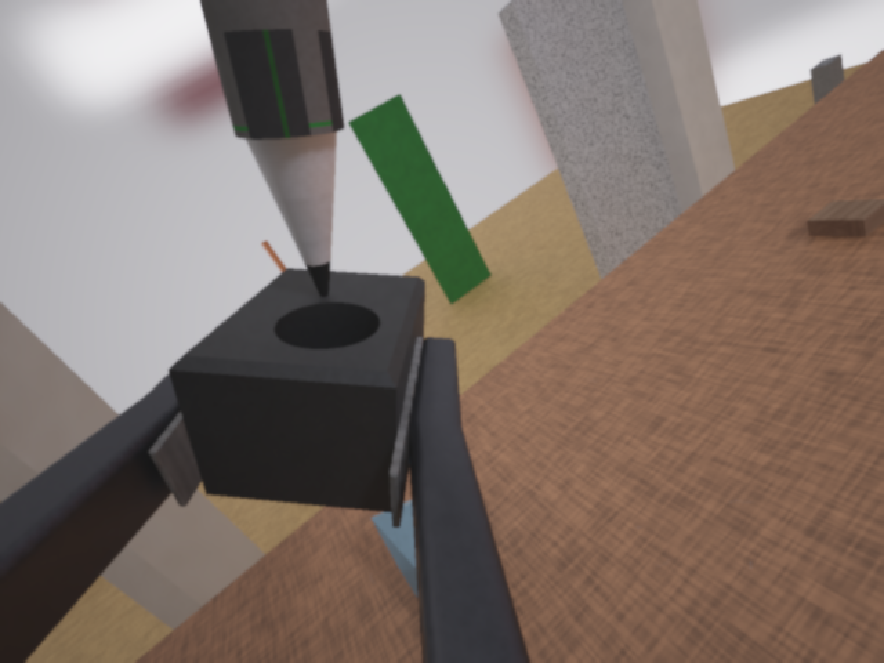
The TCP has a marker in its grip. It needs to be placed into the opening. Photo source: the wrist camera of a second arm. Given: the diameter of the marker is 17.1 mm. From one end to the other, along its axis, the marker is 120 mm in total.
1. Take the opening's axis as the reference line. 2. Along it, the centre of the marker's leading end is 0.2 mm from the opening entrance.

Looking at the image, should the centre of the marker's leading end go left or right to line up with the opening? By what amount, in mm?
0.3 mm right

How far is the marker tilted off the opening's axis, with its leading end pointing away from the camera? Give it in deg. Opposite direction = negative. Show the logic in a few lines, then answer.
If it were straight, the marker would be seen about 67° from end-on
It's seen about 64° from end-on
Its back end leans 67 - 64 = 3° closer to the camera, so its leading end points farther from the camera
=> 3

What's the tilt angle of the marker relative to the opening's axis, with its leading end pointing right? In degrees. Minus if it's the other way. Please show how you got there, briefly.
Leading end at [324, 295]
30 mm back along its center line: [291, 129]
If it were straight, that would be at [309, 128]
The difference has a component of 18.3 px left
At about 6.37 px/mm, that's 18.3 / 6.37 = 2.9 mm
Its back end leans asin(2.9 / 30) = 6° that way, so its leading end points right
=> 6

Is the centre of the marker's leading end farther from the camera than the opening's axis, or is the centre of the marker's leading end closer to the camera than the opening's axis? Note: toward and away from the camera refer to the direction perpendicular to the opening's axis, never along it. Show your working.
Leading end at [324, 295], opening at [328, 323]
Gap along the axis ≈ 0.2 mm
Pushed straight in, it lands at [324, 296]
Its miss has a component of 27.4 px farther from the camera
Scale that way ≈ 2.23 px/mm
Offset = 27.4 / 2.23 = 12.3 mm
=> farther

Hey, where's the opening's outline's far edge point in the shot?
[326, 302]

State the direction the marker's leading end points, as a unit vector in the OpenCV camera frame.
[0.04, 0.85, 0.53]

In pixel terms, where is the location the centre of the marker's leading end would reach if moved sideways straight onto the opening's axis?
[328, 322]
